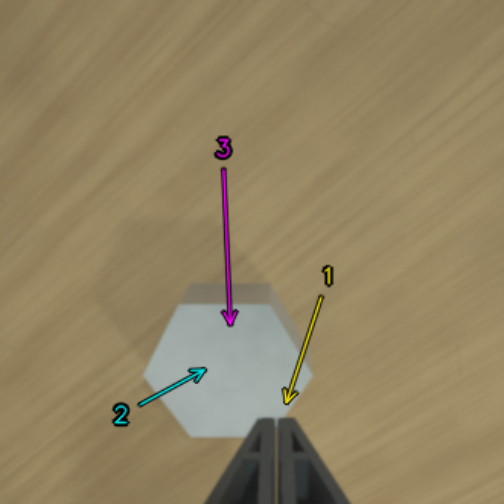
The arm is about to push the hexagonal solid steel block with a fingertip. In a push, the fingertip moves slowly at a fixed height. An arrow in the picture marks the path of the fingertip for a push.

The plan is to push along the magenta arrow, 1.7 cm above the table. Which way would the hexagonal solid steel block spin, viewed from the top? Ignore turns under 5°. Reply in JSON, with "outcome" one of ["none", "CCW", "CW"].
{"outcome": "none"}
